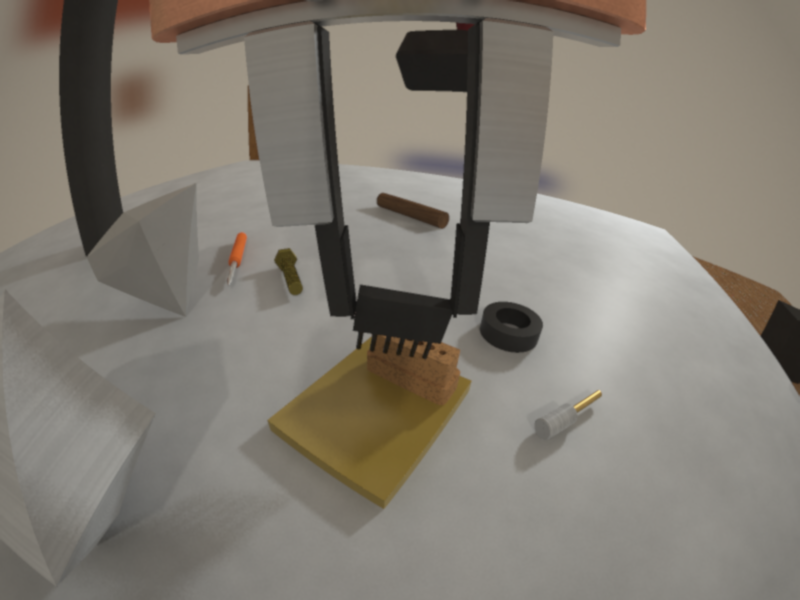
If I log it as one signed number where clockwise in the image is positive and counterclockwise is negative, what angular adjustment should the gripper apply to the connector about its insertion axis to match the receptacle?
33°
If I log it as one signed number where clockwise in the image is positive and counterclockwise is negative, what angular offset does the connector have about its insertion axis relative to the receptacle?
-33°
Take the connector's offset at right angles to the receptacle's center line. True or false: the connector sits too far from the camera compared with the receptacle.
False
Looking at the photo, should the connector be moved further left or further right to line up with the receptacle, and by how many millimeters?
Further right, 9 mm
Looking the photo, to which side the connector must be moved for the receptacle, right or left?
Right
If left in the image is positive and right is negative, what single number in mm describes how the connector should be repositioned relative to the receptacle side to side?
-9 mm
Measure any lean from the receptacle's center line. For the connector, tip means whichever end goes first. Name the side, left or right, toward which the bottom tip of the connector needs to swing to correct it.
right
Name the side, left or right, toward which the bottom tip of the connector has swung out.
left
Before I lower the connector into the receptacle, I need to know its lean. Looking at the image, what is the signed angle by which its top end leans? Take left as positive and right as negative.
-8°
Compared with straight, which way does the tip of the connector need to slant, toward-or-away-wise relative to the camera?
Toward the camera
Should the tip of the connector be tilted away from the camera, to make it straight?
No
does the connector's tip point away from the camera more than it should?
yes
